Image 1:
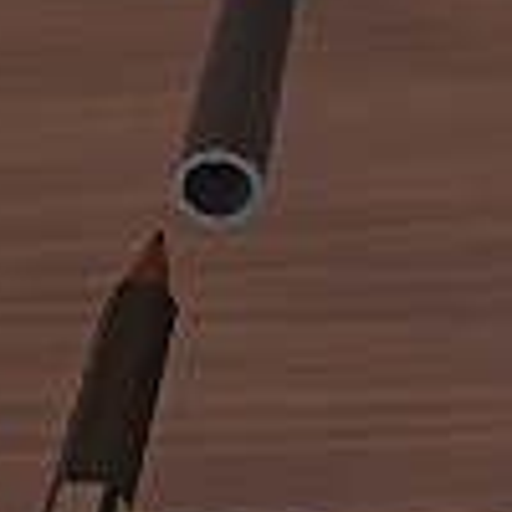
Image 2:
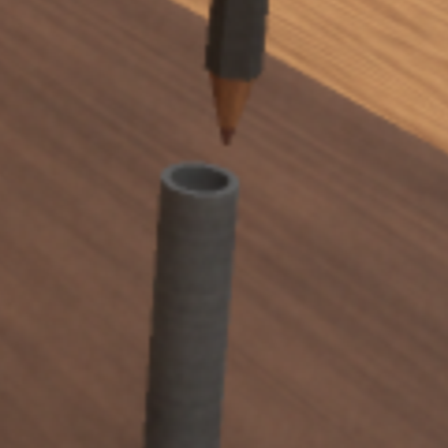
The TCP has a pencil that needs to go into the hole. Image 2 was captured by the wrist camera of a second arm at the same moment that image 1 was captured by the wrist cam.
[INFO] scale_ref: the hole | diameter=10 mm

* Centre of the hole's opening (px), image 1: (218, 188)
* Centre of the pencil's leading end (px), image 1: (160, 233)
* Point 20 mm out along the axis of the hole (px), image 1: (195, 291)
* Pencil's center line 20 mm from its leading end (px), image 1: (129, 350)
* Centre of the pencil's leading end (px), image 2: (225, 144)
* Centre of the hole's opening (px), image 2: (199, 178)
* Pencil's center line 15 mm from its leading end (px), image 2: (234, 57)
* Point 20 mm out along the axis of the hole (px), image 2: (207, 66)
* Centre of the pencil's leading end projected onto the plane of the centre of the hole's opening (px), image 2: (222, 194)
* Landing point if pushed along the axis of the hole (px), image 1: (172, 190)

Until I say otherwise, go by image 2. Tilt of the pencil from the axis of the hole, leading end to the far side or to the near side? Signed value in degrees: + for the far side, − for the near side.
-1

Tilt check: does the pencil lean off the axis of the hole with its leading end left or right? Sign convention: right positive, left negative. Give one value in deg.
-1

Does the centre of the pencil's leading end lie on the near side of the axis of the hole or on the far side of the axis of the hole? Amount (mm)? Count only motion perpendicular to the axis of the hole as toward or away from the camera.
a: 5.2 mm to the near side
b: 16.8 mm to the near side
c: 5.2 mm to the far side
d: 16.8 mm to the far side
a

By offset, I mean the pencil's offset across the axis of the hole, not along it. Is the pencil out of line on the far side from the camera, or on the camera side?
On the camera side, 5.2 mm.

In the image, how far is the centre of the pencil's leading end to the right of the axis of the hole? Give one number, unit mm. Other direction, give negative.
+3.8

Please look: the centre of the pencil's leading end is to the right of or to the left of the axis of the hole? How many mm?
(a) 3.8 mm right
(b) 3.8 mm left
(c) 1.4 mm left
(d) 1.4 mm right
a
